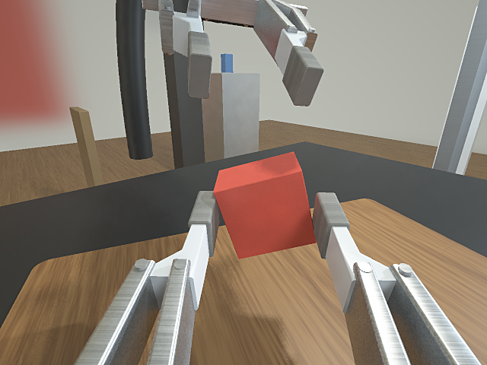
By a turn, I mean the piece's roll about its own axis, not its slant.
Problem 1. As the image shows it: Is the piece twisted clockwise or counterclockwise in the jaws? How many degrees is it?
counterclockwise, 16°
